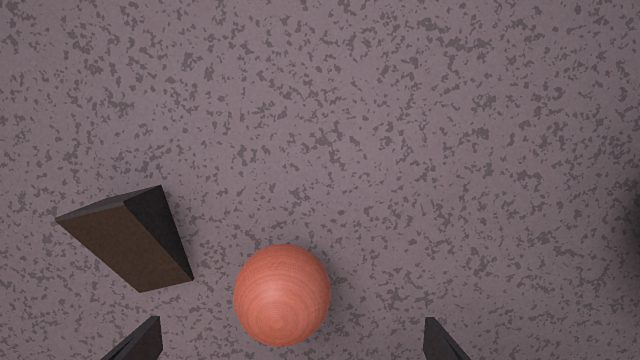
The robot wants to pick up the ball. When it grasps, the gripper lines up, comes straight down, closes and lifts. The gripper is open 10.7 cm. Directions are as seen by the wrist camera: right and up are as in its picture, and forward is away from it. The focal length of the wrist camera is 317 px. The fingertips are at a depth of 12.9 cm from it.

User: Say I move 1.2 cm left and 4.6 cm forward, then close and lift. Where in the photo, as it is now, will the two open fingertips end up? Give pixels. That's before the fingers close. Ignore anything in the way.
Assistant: [181, 293] and [375, 294]

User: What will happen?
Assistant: It's held firmly, and lifts cleanly.

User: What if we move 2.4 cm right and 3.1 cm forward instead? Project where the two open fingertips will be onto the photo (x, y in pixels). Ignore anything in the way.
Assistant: [239, 302] and [450, 303]
